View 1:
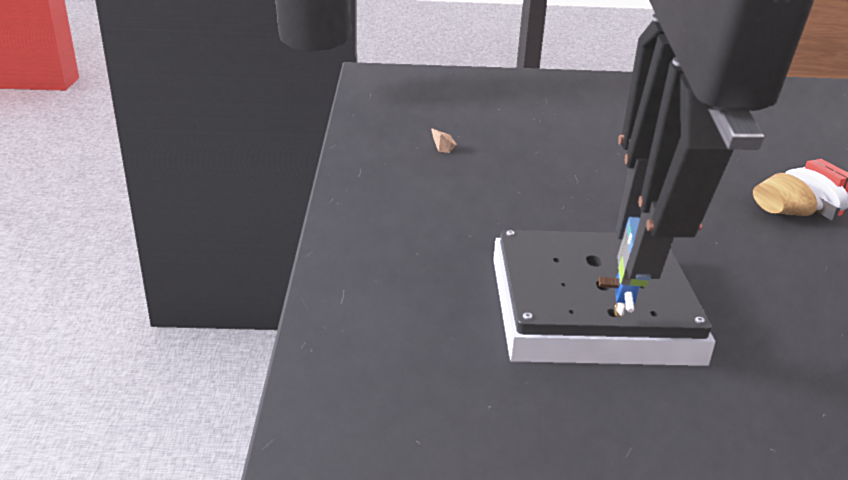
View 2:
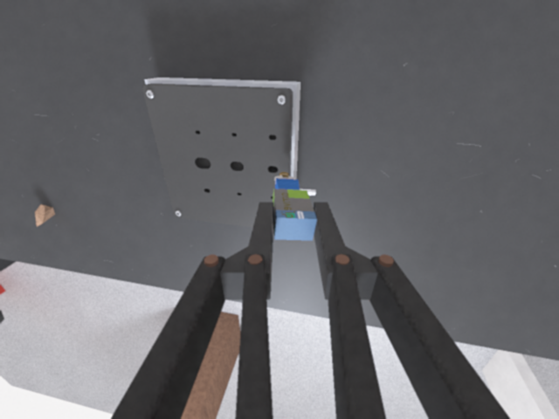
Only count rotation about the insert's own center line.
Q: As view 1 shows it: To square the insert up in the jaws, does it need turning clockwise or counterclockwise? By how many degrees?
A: counterclockwise, 6°
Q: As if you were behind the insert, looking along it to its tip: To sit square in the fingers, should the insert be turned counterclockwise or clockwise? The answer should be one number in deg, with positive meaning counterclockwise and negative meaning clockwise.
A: 6
